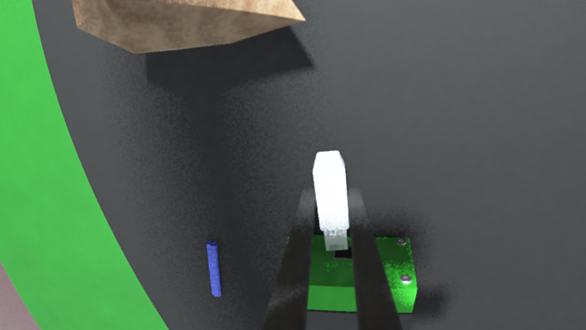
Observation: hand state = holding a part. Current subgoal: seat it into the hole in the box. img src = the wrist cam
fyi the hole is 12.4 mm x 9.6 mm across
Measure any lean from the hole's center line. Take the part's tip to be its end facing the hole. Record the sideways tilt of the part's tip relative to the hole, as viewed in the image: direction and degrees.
Right, 5°
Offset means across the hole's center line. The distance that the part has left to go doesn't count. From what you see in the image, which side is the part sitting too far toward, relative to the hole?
The left
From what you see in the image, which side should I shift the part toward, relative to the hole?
The right
